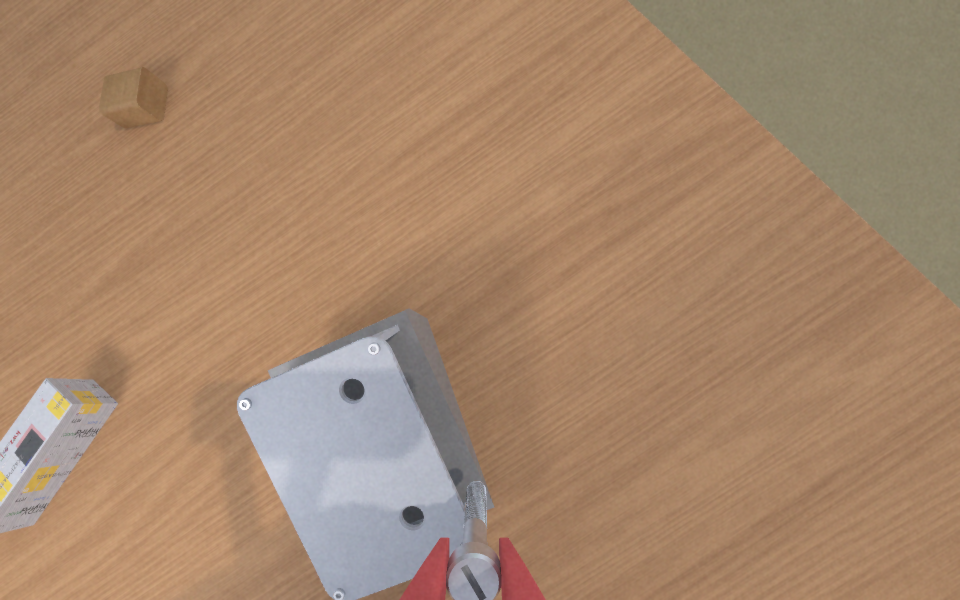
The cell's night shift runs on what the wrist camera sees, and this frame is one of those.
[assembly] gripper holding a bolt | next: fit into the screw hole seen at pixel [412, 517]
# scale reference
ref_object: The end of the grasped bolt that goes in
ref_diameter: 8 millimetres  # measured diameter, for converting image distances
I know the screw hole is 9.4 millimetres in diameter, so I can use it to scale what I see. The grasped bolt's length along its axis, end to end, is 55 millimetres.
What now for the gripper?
Swing the bolt's tail end 6.4 degrees away from the camera, pivoting on its tip. Shift the bolt 22.6 mm left and 20.0 mm away from the camera. Then slide it straight in.
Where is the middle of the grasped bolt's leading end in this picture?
(476, 489)
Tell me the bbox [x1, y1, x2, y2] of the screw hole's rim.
[401, 507, 423, 528]
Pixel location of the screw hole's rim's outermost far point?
(409, 528)
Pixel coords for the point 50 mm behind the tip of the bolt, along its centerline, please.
(474, 570)
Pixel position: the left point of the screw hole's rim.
(401, 515)
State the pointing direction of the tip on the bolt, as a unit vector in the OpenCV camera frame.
[0.01, 0.00, 1.00]
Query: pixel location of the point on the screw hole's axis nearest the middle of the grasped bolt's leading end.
(411, 520)
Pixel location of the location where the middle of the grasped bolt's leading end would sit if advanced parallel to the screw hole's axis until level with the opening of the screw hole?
(476, 487)
